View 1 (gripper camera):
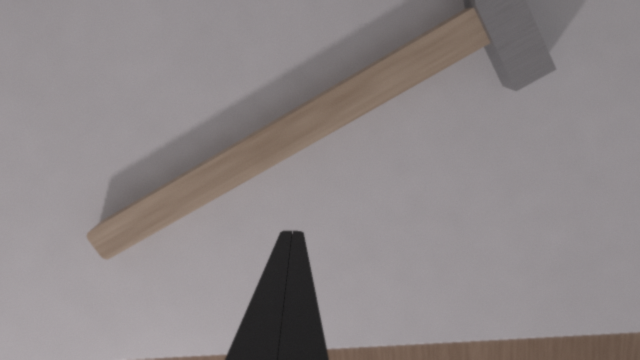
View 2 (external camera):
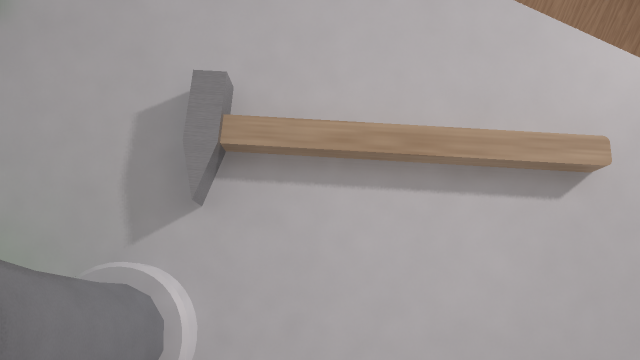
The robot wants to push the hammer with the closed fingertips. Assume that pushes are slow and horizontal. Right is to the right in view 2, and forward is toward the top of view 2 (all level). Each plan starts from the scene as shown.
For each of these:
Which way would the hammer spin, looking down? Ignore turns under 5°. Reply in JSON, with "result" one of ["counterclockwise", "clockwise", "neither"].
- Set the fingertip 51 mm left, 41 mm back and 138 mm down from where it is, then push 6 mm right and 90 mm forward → {"result": "counterclockwise"}
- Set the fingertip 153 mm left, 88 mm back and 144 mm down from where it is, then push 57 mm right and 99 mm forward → {"result": "counterclockwise"}
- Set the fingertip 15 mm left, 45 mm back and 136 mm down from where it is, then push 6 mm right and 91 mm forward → {"result": "counterclockwise"}
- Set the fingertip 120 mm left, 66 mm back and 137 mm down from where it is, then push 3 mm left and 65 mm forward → {"result": "clockwise"}
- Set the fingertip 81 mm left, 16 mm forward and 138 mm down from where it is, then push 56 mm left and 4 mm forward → {"result": "counterclockwise"}
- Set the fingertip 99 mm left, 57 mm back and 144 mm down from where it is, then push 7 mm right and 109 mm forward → {"result": "counterclockwise"}
